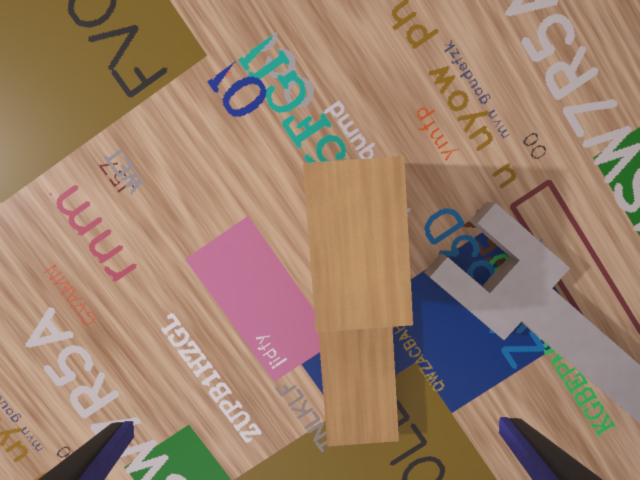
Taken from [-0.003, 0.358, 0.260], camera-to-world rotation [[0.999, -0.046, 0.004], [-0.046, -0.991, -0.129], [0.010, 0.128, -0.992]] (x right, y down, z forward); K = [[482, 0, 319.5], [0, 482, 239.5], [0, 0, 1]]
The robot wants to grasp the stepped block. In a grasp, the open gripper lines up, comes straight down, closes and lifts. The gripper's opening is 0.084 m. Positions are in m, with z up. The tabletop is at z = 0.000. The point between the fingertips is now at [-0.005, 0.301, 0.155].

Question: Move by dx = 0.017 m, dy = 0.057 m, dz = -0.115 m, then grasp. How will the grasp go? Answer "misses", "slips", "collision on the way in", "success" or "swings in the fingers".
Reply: success

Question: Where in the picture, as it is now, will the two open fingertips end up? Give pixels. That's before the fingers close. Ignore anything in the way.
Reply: [255, 175] and [440, 174]

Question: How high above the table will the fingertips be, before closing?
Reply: 0.040 m

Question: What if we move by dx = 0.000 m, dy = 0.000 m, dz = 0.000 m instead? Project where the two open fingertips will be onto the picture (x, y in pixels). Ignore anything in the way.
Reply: [135, 428] and [499, 424]

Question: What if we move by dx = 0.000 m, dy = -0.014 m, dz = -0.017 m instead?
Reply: [163, 446] and [474, 442]
